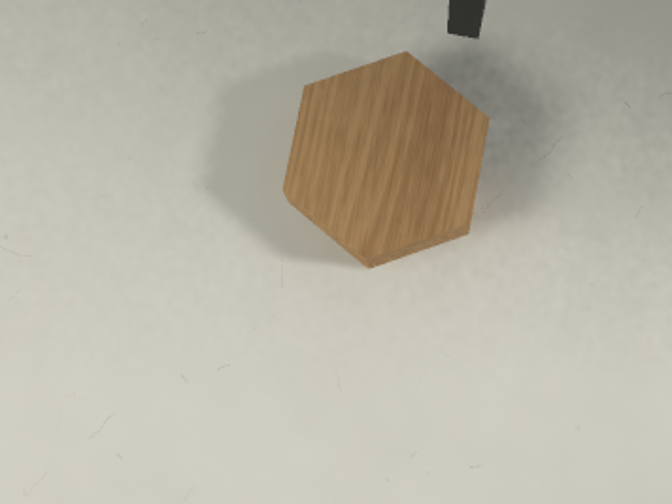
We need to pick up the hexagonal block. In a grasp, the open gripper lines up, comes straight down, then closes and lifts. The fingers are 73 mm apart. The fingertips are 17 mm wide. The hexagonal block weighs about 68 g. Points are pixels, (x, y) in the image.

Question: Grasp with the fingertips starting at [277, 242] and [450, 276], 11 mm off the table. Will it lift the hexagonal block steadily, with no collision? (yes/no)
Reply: no
